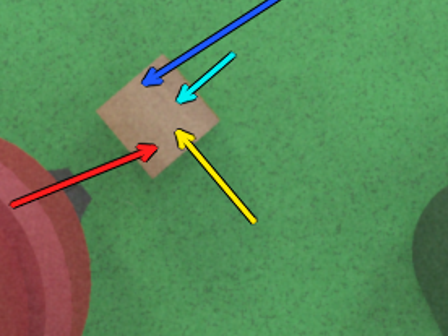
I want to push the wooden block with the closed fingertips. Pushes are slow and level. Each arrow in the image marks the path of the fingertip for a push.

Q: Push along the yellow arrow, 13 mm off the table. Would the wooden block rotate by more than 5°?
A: No
